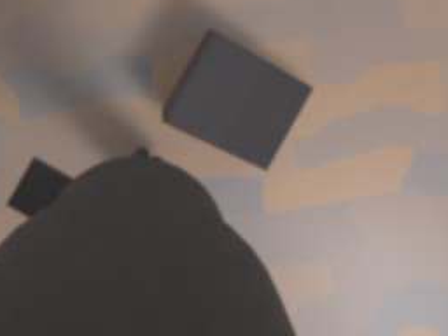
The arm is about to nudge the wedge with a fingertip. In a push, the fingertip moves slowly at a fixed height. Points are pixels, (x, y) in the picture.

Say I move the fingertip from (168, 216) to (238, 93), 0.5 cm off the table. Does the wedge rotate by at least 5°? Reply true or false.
true
